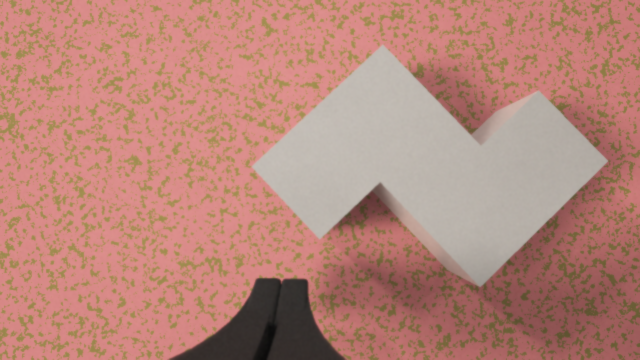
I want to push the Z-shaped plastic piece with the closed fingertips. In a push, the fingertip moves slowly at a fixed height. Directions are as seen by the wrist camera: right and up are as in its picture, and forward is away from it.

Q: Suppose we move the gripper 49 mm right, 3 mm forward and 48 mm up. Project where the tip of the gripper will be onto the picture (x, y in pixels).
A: (435, 152)

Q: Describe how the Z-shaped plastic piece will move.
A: It slides along with almost no turn.
